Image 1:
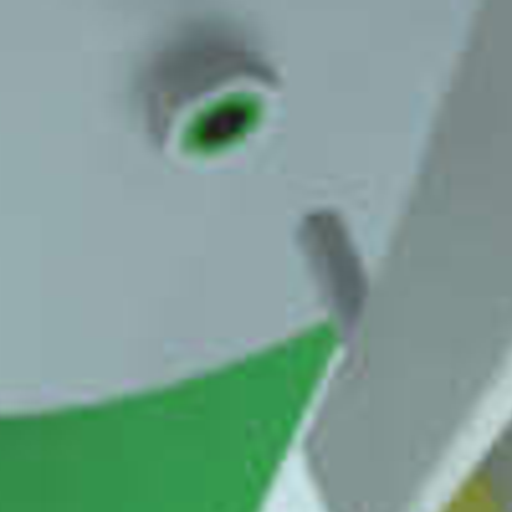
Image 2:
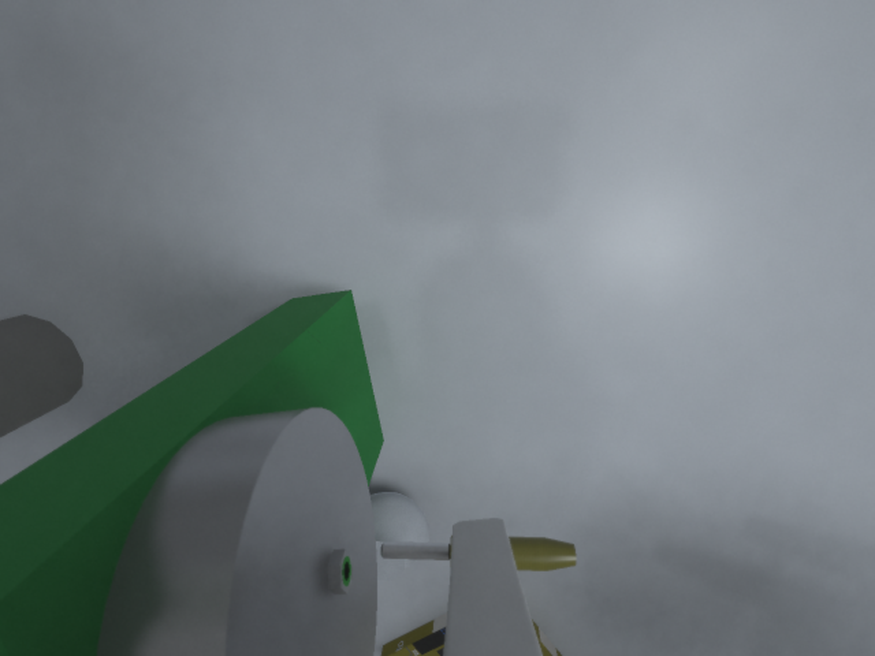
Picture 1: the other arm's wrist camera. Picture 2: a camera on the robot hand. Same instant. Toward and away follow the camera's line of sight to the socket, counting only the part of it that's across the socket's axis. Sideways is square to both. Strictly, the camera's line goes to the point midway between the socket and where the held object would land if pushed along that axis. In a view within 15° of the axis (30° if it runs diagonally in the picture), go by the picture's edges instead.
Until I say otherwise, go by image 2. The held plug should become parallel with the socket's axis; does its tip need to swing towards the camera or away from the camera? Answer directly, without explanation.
away
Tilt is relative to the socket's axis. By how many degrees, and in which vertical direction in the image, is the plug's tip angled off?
5.3° up
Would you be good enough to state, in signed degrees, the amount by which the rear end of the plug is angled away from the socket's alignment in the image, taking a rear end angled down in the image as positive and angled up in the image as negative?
+5.3°
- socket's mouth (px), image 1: (222, 124)
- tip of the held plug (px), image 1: (315, 220)
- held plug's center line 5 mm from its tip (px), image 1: (336, 267)
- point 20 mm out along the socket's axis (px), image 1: (327, 311)
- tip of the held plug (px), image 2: (381, 549)
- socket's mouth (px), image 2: (346, 571)
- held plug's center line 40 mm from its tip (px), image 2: (538, 553)
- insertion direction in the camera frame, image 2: [-0.99, 0.13, 0.11]
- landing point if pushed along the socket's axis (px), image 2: (344, 552)
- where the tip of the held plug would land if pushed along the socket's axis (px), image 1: (264, 131)
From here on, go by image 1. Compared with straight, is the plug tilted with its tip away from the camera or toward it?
It's tilted with its tip away from the camera.
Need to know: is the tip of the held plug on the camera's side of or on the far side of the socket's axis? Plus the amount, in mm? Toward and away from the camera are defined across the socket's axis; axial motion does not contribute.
far side, 4 mm
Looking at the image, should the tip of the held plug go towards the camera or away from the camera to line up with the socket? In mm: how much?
towards, 4 mm
